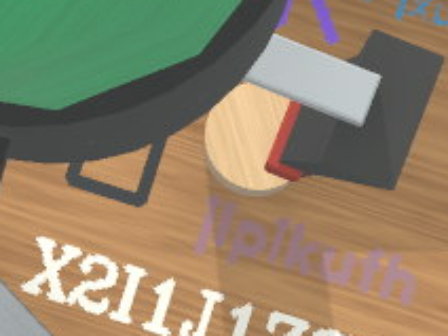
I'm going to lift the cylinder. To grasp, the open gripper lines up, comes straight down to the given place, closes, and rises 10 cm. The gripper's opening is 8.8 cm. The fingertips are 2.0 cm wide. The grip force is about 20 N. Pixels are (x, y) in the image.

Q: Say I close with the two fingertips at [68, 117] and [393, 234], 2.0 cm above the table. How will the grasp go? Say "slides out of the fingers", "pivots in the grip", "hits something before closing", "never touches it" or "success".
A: success
